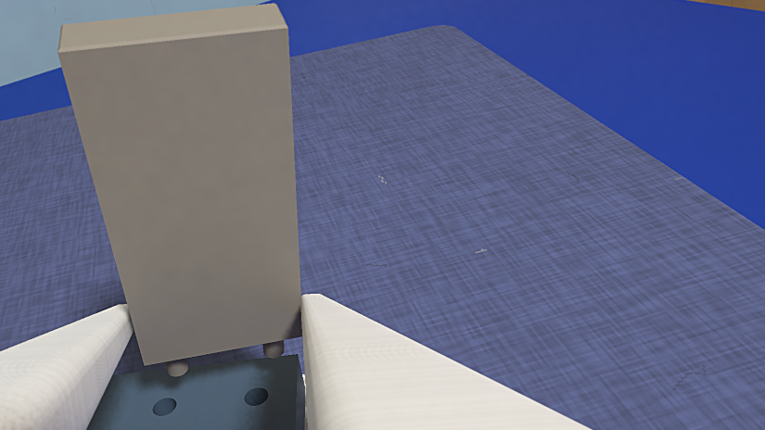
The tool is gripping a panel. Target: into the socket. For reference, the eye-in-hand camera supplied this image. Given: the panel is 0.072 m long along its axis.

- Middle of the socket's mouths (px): [210, 401]

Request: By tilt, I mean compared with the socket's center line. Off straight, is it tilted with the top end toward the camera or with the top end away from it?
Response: Top toward

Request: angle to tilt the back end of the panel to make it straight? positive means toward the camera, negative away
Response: -9°
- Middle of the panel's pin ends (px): [226, 360]

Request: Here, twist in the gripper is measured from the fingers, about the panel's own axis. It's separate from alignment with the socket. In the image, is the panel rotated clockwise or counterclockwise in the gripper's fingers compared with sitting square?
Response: counterclockwise

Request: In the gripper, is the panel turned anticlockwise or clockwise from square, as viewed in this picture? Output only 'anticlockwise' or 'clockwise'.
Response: anticlockwise
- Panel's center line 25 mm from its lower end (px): [212, 272]

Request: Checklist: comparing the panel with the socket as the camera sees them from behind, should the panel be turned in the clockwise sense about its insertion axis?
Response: Yes

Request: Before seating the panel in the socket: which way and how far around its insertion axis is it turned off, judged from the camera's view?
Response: counterclockwise 12°
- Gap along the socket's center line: 9.4 mm
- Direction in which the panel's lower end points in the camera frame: [0.01, 0.76, 0.65]
